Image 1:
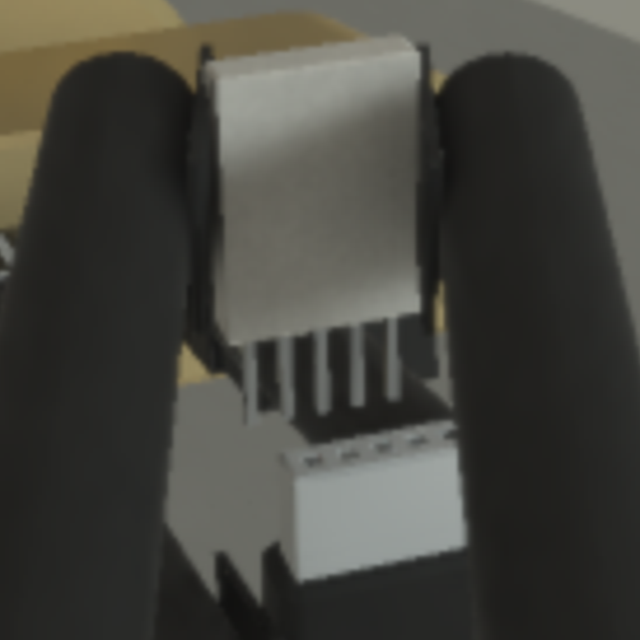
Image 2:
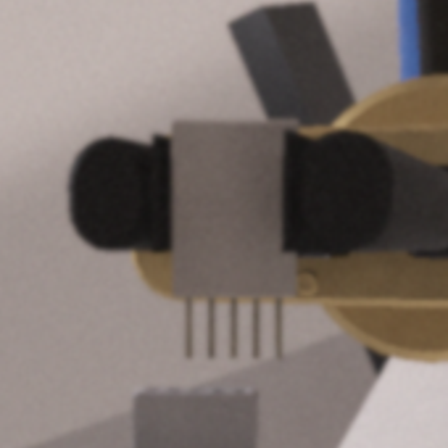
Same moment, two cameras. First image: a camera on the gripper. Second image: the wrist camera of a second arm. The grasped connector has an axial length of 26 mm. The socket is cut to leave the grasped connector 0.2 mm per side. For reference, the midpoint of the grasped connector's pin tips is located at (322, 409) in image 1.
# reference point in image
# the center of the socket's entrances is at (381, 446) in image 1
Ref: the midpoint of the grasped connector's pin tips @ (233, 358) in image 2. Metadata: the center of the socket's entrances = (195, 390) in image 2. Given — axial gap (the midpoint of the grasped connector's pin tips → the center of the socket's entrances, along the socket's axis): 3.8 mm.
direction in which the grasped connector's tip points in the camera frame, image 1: [0.04, 0.95, 0.31]

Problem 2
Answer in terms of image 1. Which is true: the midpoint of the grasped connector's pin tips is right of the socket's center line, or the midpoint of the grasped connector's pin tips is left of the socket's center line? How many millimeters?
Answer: left, 4.1 mm

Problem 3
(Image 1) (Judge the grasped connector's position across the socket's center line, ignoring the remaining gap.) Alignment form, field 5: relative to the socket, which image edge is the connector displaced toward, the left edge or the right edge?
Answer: Left edge

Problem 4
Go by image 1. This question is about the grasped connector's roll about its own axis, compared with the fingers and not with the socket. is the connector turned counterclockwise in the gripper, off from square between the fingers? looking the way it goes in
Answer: yes

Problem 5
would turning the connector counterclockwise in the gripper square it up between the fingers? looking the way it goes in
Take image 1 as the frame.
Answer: no
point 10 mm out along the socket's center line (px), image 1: (379, 320)

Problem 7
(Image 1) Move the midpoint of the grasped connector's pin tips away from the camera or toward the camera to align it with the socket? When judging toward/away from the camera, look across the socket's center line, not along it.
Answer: away
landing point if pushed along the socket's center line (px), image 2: (233, 390)
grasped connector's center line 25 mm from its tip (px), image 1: (312, 75)

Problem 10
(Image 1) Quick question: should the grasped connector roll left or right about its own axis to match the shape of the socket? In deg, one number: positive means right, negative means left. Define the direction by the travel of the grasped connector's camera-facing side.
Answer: 0.0
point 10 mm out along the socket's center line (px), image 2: (196, 304)
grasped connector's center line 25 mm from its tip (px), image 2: (235, 133)
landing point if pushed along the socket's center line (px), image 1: (323, 457)

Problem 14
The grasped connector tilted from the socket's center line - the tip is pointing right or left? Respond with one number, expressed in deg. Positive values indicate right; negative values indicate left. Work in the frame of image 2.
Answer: 0.0
